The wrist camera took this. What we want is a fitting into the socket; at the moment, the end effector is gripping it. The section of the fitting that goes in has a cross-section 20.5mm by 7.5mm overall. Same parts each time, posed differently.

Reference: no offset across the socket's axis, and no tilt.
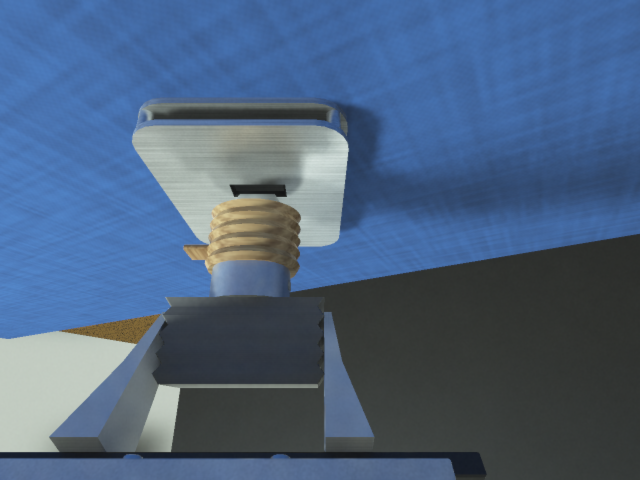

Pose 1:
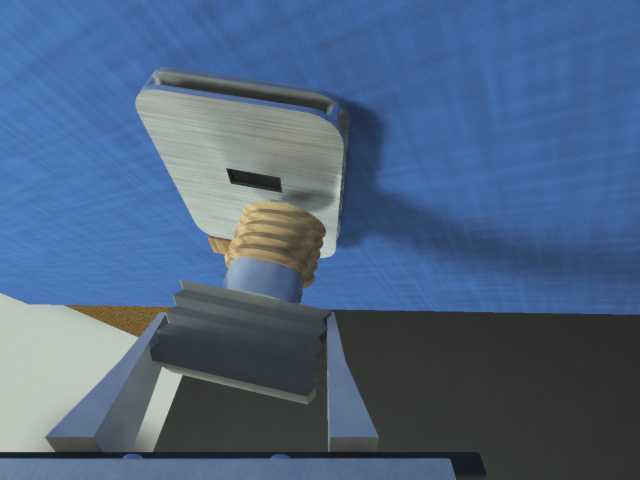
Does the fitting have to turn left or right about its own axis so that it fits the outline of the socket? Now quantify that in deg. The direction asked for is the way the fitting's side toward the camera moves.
Left, 0.4 deg
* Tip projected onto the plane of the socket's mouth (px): (291, 200)
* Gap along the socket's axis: 3 mm

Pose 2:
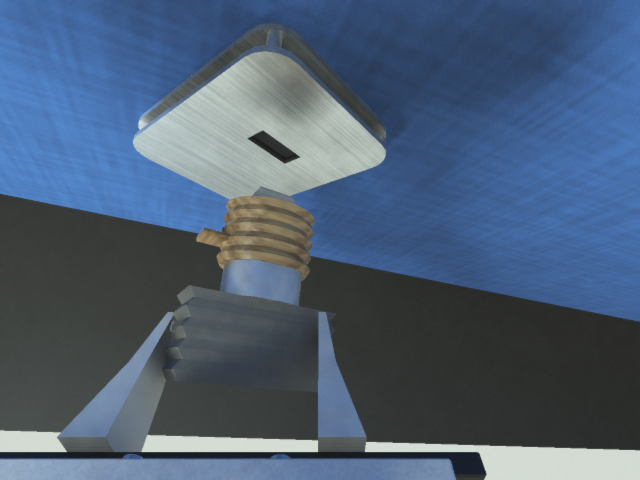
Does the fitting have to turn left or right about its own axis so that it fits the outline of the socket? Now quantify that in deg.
Right, 20.4 deg
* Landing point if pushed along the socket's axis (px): (280, 147)
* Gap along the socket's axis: 23 mm

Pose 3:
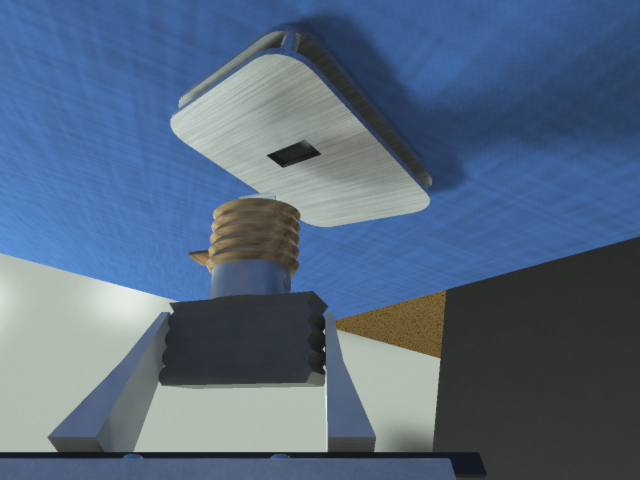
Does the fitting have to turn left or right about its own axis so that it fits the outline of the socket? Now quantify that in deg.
Left, 25.4 deg
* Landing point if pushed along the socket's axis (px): (268, 164)
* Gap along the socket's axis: 17 mm

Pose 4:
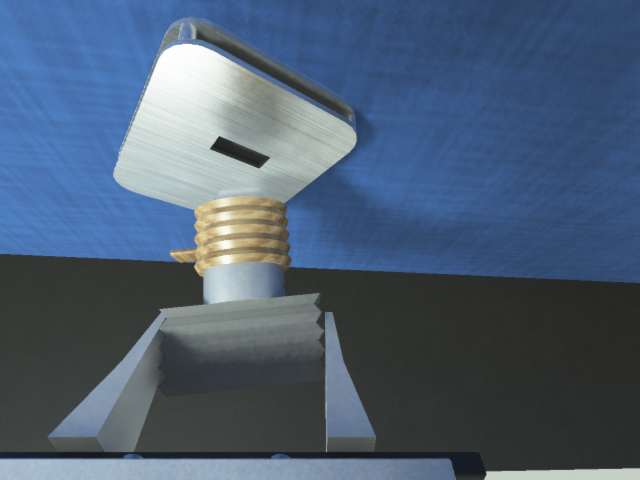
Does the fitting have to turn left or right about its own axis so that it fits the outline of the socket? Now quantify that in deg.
Right, 36.3 deg
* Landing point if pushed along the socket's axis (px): (244, 156)
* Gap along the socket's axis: 17 mm

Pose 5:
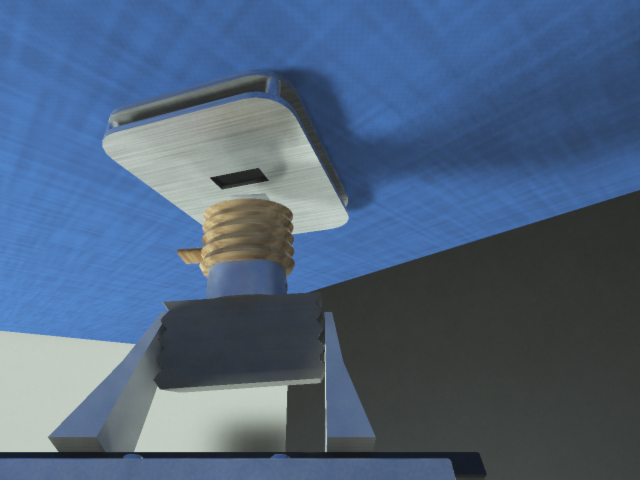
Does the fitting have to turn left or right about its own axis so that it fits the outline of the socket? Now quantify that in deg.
Left, 17.7 deg
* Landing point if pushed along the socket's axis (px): (250, 181)
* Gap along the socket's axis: 8 mm

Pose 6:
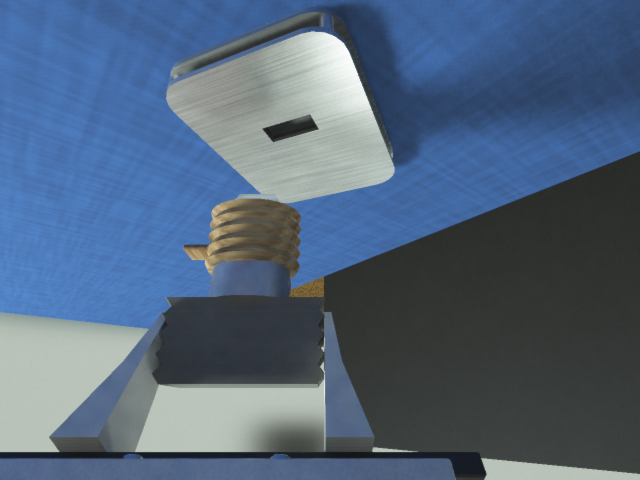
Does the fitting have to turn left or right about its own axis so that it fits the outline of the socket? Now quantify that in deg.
Left, 22.4 deg
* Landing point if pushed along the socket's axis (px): (262, 137)
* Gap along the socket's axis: 31 mm
